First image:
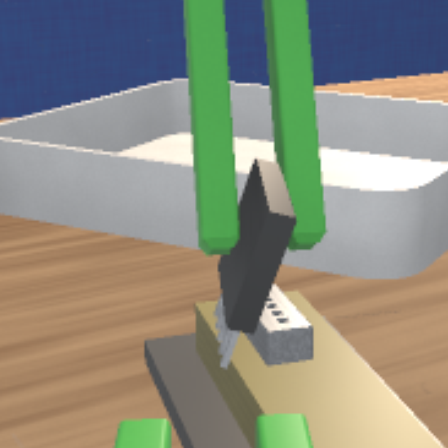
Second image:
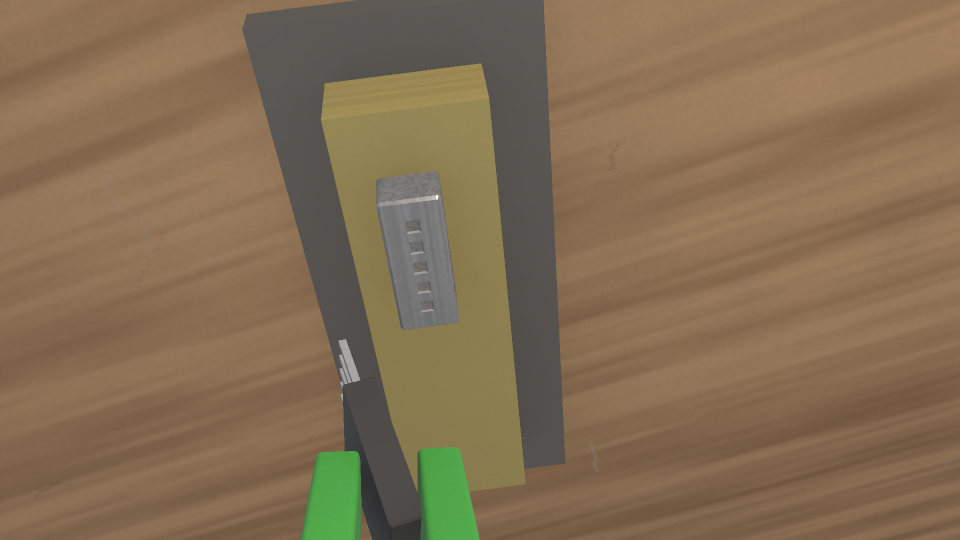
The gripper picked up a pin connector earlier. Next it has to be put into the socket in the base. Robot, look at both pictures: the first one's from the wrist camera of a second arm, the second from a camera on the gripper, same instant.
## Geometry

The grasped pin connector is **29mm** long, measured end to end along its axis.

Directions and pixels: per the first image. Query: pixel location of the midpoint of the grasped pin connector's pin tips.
[220, 339]
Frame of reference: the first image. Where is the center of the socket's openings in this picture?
[271, 306]
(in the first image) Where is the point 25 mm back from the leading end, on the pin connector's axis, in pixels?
[266, 209]
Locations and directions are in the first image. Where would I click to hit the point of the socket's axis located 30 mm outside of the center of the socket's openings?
[270, 145]
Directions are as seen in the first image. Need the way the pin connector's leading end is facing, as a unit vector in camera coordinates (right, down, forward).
[-0.33, 0.85, 0.40]
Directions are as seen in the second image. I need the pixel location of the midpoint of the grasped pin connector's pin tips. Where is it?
[343, 369]
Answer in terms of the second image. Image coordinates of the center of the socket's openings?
[420, 268]
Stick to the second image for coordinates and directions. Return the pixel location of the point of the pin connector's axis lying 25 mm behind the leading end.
[395, 523]
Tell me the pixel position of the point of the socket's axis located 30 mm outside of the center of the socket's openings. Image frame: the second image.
[430, 435]
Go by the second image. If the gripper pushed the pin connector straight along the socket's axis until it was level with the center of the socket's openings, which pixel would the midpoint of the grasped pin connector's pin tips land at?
[343, 361]
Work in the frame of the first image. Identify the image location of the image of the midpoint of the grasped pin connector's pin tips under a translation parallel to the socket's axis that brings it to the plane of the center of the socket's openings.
[220, 350]
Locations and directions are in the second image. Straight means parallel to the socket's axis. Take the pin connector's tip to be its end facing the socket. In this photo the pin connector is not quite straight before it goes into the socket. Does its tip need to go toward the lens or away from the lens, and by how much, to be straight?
Away from the lens, 12°
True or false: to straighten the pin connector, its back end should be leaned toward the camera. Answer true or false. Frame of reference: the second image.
true
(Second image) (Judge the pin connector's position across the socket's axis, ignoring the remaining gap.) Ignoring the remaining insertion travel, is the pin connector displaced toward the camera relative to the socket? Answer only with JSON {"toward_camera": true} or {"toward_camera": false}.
{"toward_camera": false}
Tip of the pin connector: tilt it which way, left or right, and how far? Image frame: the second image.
17° to the right
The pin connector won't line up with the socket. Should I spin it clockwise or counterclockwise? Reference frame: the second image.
Spin it 8° counterclockwise.
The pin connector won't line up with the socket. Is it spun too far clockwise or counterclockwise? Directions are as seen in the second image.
It's spun 8° too far clockwise.
